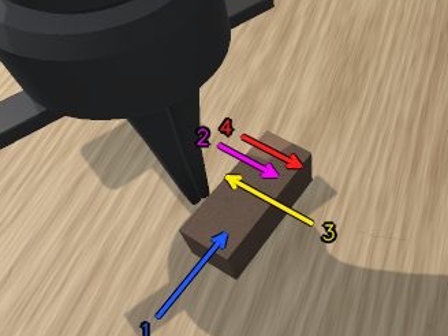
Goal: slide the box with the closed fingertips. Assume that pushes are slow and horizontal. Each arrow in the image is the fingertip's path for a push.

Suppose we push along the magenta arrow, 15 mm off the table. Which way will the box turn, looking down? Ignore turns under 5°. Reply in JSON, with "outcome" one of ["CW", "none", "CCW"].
{"outcome": "CW"}

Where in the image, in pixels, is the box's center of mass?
(252, 202)

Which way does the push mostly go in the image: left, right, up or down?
right

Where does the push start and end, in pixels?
From (219, 145) to (275, 175)
